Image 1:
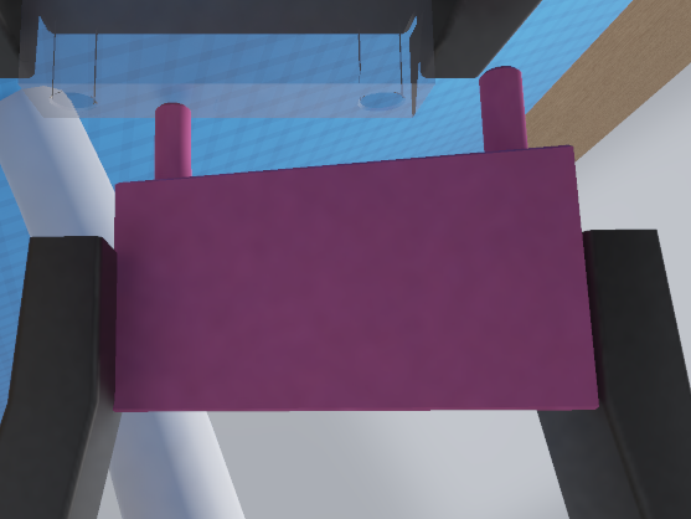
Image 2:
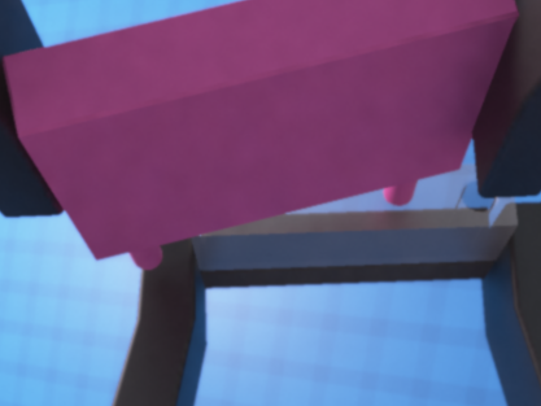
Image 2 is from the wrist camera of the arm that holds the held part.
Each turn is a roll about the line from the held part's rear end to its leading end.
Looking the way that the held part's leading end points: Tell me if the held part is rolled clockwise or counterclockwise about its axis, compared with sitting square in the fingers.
counterclockwise
